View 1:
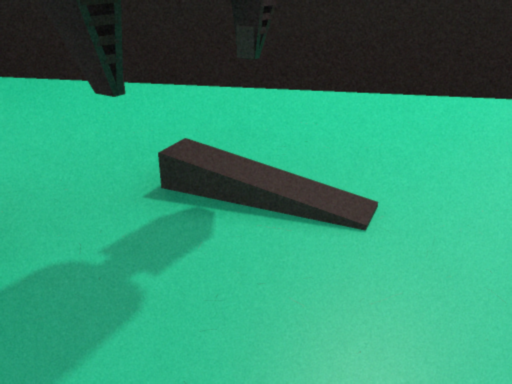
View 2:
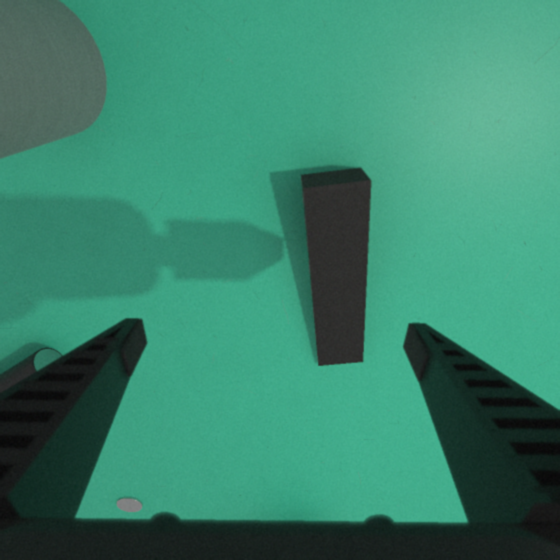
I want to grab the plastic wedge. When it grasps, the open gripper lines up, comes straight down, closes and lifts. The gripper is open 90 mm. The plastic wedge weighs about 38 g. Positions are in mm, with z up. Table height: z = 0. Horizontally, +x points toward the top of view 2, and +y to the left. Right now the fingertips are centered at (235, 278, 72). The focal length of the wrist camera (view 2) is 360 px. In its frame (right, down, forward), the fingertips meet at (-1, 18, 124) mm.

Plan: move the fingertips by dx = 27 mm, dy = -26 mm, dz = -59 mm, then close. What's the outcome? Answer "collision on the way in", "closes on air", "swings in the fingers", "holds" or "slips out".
holds

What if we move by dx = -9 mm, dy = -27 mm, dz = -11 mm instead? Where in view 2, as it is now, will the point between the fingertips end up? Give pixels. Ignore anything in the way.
(345, 333)

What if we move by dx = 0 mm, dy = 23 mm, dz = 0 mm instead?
(210, 332)

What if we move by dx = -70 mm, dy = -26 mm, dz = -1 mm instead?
(335, 454)

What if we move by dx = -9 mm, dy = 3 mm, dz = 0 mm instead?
(266, 352)
